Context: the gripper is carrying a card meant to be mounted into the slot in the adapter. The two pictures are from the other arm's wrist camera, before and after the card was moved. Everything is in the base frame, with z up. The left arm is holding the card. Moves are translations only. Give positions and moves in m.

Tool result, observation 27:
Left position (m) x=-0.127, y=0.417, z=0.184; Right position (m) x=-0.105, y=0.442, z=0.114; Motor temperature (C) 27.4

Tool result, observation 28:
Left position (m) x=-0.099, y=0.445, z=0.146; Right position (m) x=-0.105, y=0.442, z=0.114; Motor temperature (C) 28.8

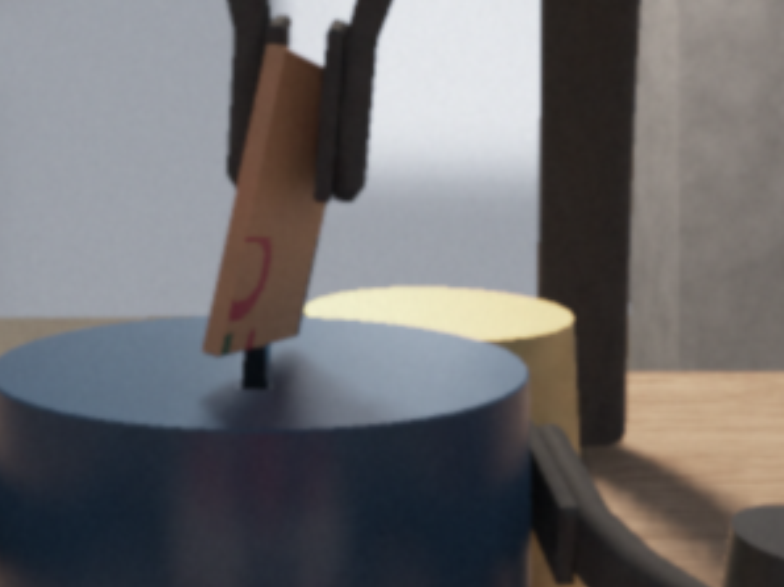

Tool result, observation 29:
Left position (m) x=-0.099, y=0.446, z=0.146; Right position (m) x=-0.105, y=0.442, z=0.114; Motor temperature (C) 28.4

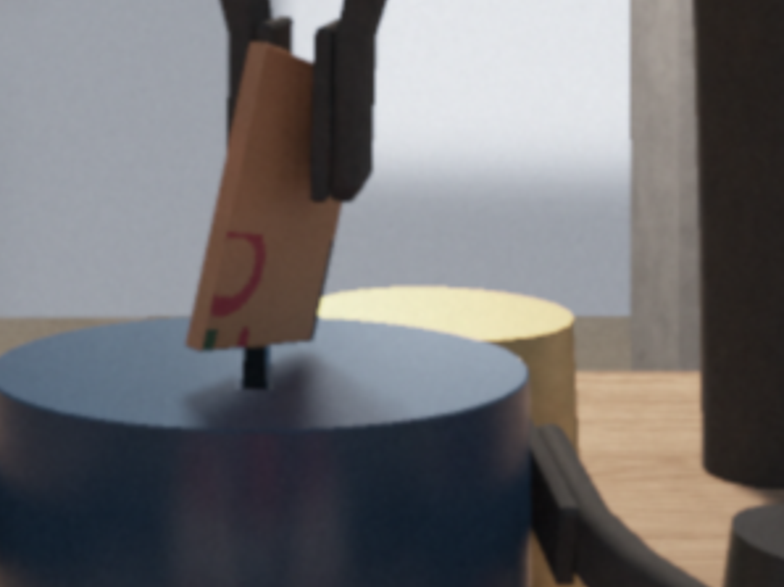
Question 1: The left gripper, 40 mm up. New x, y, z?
x=-0.099, y=0.446, z=0.186
